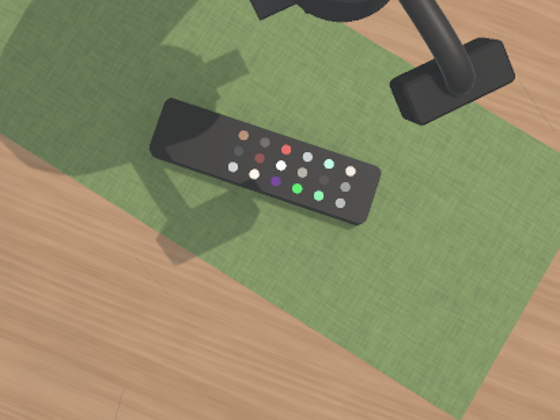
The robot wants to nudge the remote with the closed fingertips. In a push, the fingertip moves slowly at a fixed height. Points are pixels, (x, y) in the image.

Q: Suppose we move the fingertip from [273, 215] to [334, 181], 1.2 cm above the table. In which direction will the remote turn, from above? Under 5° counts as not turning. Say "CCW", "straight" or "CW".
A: CCW

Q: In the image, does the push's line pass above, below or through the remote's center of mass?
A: Below it

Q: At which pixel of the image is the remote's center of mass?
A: [264, 161]
